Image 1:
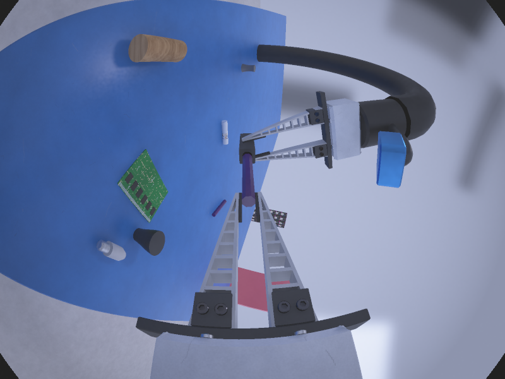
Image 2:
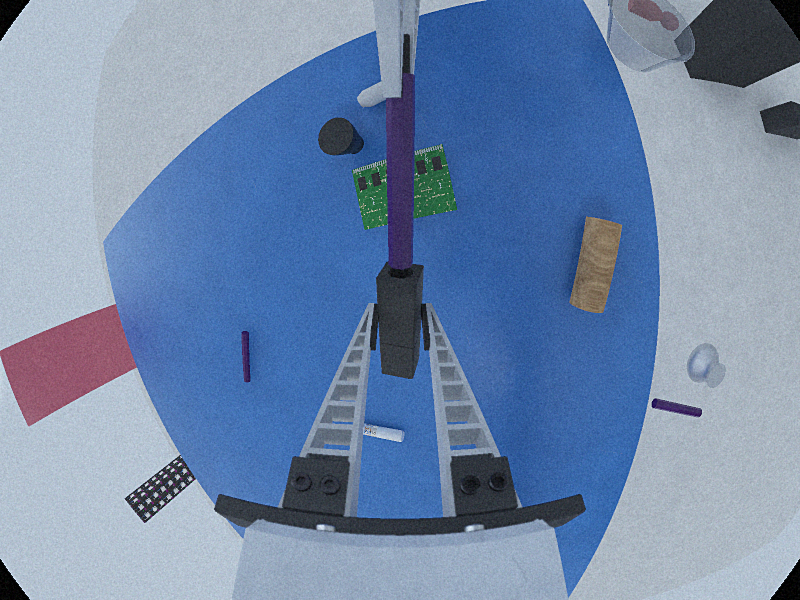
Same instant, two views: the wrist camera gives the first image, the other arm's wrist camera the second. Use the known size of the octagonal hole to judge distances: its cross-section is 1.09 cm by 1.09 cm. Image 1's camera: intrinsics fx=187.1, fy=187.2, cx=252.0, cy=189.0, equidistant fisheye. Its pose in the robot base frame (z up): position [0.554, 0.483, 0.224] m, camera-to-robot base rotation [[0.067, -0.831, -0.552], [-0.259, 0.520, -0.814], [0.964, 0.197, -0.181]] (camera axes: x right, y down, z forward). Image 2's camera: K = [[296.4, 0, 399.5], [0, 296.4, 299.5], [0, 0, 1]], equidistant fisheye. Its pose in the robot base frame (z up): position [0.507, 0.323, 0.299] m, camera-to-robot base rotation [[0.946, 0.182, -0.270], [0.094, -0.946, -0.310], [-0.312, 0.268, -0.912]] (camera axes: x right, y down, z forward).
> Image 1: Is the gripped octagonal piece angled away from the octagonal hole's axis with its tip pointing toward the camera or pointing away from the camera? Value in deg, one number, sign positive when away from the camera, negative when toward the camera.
0
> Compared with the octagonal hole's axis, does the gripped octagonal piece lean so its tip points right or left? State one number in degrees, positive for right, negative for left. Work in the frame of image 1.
0
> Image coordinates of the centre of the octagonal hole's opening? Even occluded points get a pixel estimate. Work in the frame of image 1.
(247, 156)
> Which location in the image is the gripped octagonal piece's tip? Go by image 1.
(247, 157)
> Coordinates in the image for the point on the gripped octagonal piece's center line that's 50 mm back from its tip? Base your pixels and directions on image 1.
(248, 180)
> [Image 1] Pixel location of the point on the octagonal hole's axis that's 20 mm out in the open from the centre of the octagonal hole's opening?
(247, 164)
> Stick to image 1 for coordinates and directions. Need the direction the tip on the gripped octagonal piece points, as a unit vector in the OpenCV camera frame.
[-0.04, -0.55, 0.83]
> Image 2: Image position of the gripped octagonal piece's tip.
(400, 263)
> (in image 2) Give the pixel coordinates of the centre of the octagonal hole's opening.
(400, 271)
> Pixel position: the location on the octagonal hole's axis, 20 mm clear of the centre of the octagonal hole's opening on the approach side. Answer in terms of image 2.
(400, 230)
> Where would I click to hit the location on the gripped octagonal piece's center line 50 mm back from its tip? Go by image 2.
(400, 150)
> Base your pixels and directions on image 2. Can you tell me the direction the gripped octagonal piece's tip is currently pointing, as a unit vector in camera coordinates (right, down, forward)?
[0.00, 0.83, 0.56]
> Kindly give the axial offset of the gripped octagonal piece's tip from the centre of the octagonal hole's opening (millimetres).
4 mm
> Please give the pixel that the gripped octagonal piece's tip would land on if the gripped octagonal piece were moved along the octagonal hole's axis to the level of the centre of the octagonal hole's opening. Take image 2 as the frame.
(400, 271)
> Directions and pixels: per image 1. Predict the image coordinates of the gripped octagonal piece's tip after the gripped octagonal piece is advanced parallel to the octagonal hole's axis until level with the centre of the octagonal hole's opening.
(247, 156)
